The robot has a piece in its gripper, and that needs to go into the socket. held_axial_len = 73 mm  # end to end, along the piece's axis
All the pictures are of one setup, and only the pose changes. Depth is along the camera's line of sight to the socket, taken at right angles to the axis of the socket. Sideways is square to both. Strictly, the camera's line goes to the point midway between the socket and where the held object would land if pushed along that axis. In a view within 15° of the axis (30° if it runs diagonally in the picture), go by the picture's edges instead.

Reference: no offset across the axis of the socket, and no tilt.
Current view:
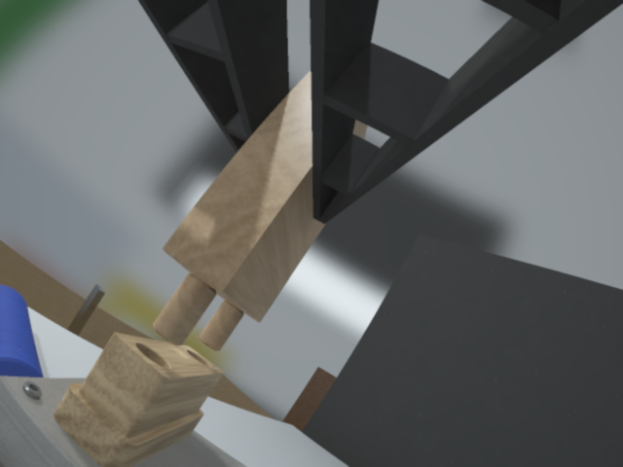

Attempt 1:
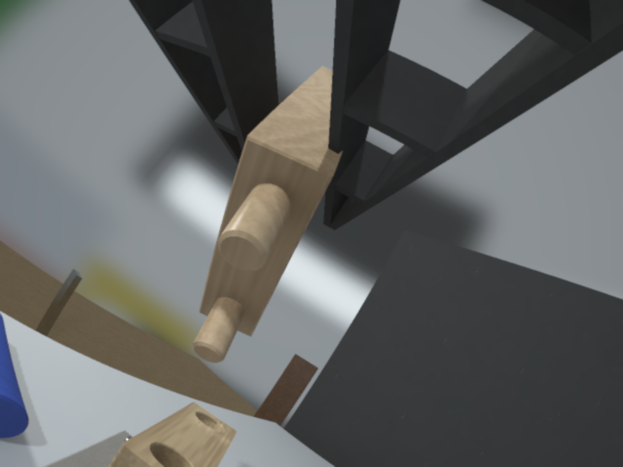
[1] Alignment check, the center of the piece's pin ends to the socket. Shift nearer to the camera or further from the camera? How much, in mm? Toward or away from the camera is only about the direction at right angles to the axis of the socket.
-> Further, 12.7 mm

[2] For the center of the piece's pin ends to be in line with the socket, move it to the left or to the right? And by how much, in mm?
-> Right, 8.8 mm

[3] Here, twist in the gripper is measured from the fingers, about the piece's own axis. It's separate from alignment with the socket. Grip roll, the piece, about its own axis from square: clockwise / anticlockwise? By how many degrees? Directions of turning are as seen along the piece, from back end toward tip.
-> Anticlockwise, 5 degrees

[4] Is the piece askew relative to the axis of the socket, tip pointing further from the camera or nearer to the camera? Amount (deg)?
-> Nearer, 34 degrees

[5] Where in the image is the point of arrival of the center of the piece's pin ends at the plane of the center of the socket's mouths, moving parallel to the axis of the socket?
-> (143, 430)

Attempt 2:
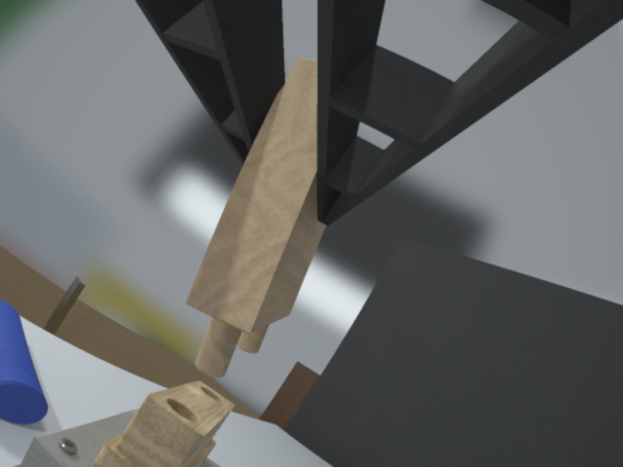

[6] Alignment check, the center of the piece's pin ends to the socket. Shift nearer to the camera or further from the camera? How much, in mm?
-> Nearer, 2.7 mm

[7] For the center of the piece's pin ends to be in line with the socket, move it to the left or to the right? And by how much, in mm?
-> Left, 0.3 mm

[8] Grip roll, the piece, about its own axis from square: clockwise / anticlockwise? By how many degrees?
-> Anticlockwise, 1 degree

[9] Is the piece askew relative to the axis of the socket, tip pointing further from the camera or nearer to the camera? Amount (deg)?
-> Further, 12 degrees

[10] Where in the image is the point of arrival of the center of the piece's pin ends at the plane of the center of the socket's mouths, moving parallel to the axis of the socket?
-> (203, 400)

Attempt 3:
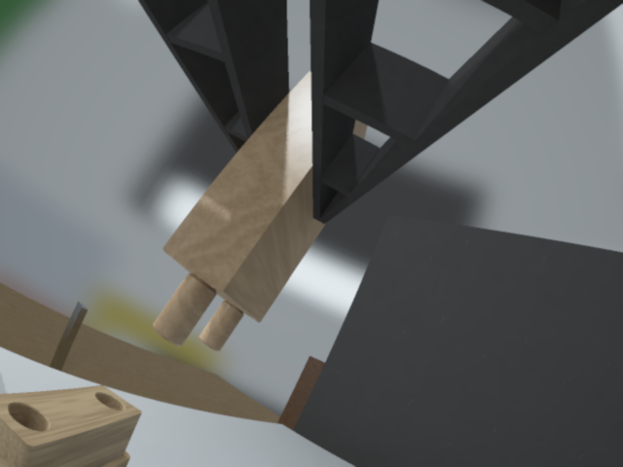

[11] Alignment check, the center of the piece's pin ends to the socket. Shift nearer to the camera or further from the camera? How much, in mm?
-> Nearer, 10.2 mm

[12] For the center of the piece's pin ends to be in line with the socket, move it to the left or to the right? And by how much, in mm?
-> Left, 17.8 mm

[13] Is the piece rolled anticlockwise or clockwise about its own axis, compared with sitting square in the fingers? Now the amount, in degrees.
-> 0 degrees

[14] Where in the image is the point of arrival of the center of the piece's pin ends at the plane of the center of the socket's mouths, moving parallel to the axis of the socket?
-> (150, 427)

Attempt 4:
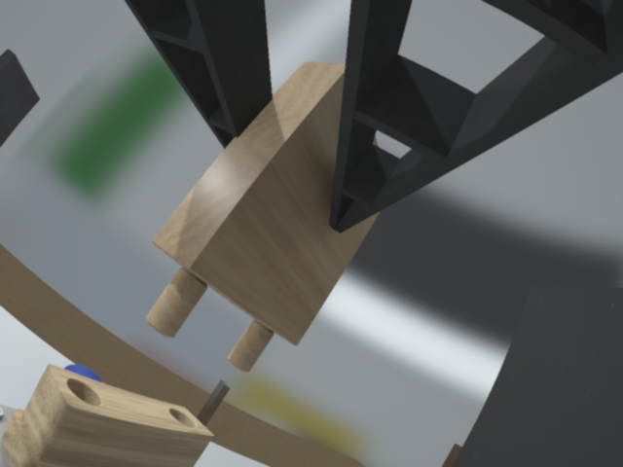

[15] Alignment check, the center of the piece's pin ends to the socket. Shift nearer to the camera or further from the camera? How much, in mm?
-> Nearer, 4.4 mm

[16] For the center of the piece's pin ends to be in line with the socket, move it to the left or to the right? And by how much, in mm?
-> Left, 5.4 mm

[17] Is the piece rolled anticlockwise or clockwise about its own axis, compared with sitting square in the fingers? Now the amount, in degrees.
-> Clockwise, 25 degrees

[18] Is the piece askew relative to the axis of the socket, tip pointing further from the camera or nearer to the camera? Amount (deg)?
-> Further, 1 degree

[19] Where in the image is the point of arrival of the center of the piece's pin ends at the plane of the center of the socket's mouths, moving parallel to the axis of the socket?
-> (162, 415)
